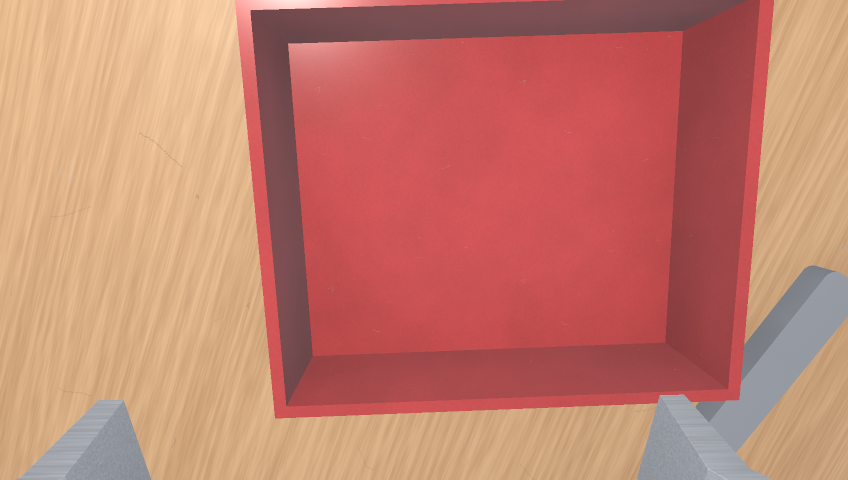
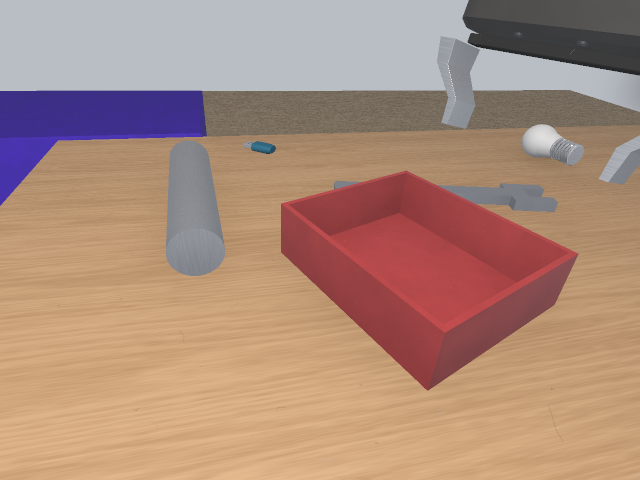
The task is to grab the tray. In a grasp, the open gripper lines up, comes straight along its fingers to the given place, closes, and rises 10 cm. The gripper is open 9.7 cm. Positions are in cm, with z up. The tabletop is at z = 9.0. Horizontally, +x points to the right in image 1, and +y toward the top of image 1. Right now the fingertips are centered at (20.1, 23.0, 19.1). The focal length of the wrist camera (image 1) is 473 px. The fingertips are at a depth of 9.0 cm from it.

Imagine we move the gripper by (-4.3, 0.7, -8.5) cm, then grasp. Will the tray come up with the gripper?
Yes.
